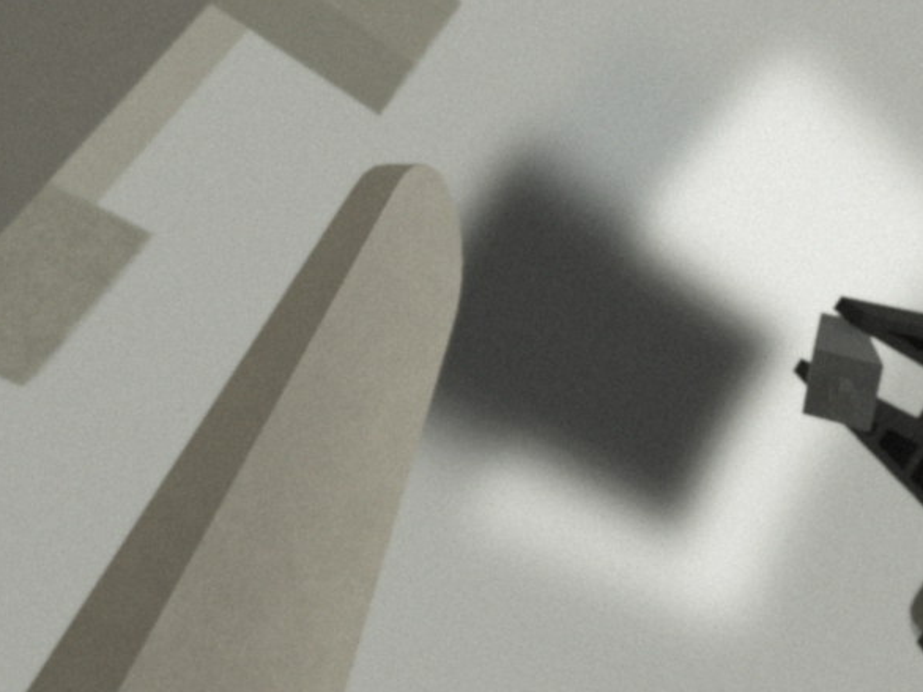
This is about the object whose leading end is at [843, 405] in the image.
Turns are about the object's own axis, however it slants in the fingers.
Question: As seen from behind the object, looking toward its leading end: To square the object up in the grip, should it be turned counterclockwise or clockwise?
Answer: Counterclockwise

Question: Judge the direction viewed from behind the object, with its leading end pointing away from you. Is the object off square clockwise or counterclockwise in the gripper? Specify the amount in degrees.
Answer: Clockwise, 20 deg

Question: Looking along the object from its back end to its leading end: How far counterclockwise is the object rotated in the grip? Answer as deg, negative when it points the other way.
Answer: -20

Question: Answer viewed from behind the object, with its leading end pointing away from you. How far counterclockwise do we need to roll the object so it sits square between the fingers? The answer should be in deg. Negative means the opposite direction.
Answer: 20
